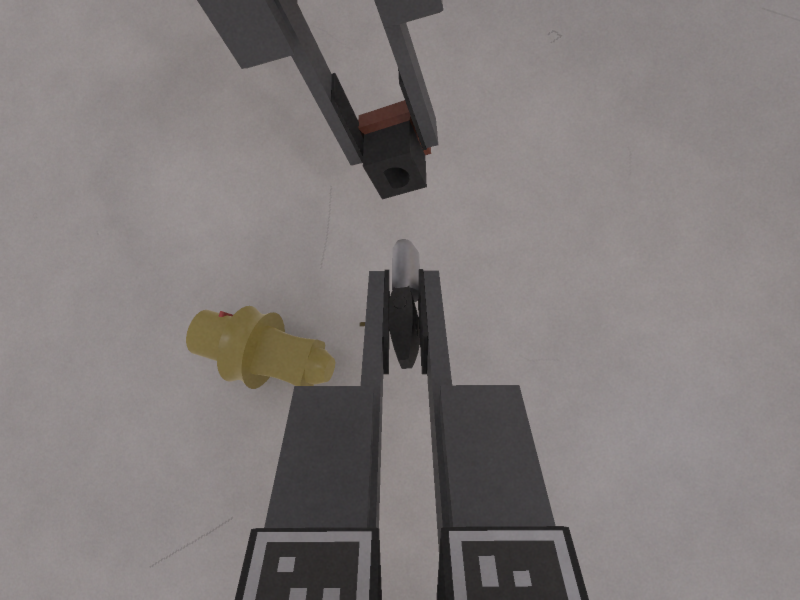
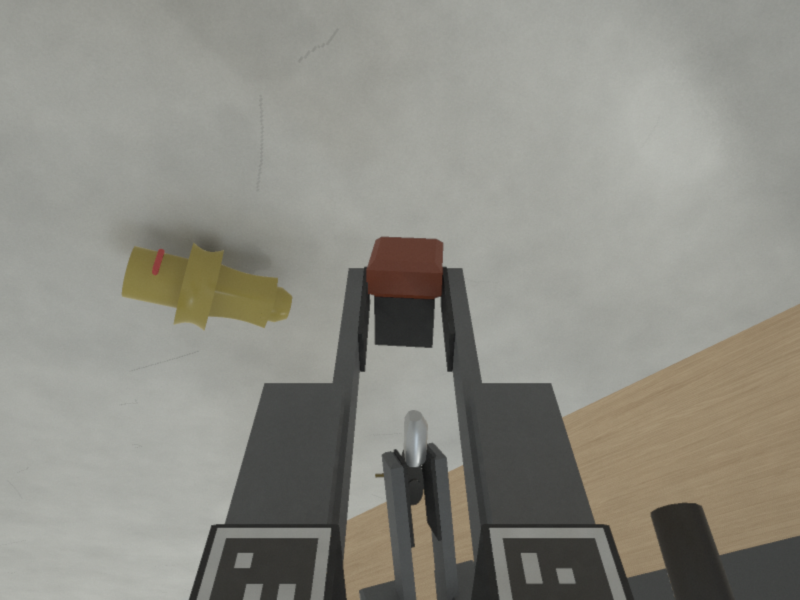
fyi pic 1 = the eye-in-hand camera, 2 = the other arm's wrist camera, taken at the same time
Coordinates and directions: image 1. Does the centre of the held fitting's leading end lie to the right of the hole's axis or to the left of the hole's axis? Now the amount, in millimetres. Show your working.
Leading end at x=403, y=244, hole at x=395, y=178
Gap along the axis ≈ 27.3 mm
Pushed straight in, it lands at x=402, y=172
Its miss has a component of 7.3 px to the right
Scale that way ≈ 3.4 px/mm
Offset = 7.3 / 3.4 = 2.1 mm
So: right, 2.1 mm
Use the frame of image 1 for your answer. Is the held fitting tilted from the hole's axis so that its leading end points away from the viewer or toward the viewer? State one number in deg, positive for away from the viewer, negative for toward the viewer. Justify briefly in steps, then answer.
Leading end at x=403, y=244
30 mm back along its center line: x=404, y=344
If it were straight, that would be at x=404, y=343
The difference has a component of 1.6 px away from the viewer
At about 2.07 px/mm, that's 1.6 / 2.07 = 0.8 mm
Its rear end leans asin(0.8 / 30) = 2° that way, so its leading end points toward the viewer
So: -2
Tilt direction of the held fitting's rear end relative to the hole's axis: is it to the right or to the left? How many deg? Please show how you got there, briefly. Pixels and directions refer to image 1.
Leading end at x=403, y=244
30 mm back along its center line: x=404, y=344
If it were straight, that would be at x=404, y=343
The difference has a component of 0.2 px to the right
At about 4.22 px/mm, that's 0.2 / 4.22 = 0.0 mm
Its rear end leans asin(0.0 / 30) = 0° that way
So: 0°
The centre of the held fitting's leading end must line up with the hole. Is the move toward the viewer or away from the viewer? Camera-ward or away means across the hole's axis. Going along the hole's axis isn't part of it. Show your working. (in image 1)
Image 1: leading end at x=403, y=244, hole at x=395, y=178
Image 2: leading end at x=413, y=415, hole at x=405, y=331
Let g be the gap along the axis, d the offset away from image 1's camera, and s the offset to the right in image 1
s ≈ 2.2 mm
In image 1 it looks 17.3 mm out along the axis: 0.7 g + 0.72 d - 0.01 s = 17.3
In image 2 it looks 23.8 mm out along the axis: 0.84 g - 0.51 d - 0.16 s = 23.8
Solving: g = 27.3 mm, d = -2.4 mm
So: away
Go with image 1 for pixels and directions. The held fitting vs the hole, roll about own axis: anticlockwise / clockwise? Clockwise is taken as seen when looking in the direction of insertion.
clockwise
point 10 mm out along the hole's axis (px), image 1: x=395, y=202
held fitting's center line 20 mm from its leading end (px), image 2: x=412, y=465
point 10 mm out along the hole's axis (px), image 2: x=405, y=362
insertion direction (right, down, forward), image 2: [0.01, -0.87, -0.49]
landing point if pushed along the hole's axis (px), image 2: x=416, y=335
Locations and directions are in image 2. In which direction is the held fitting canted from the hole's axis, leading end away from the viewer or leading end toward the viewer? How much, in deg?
toward, 1°
